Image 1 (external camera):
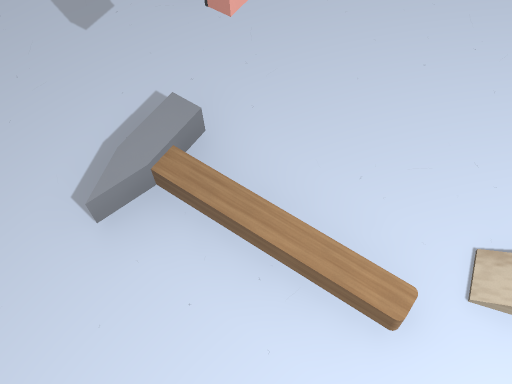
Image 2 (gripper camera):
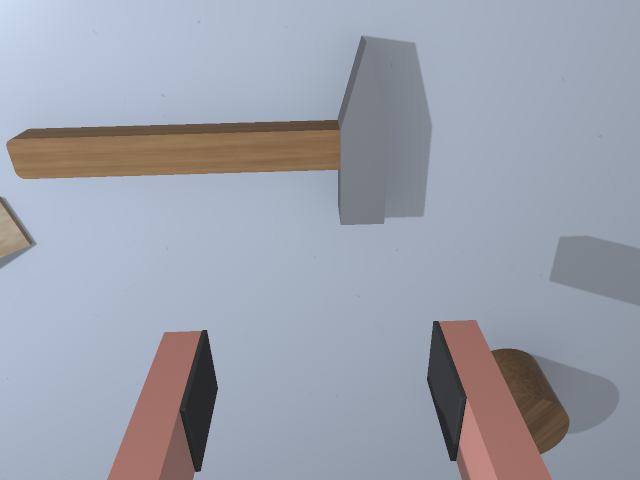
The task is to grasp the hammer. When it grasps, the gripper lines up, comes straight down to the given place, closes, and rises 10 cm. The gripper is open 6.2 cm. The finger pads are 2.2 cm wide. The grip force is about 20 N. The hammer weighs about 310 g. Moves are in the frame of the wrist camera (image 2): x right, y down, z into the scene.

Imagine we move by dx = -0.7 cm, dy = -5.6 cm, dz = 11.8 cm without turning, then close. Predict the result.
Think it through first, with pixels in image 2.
Open fingertips: (248, 199) and (365, 194)
Their height above the table: 1.0 cm
Way in: a finger hits the hammer at (368, 223).
Answer: A finger hits the hammer on the way in.
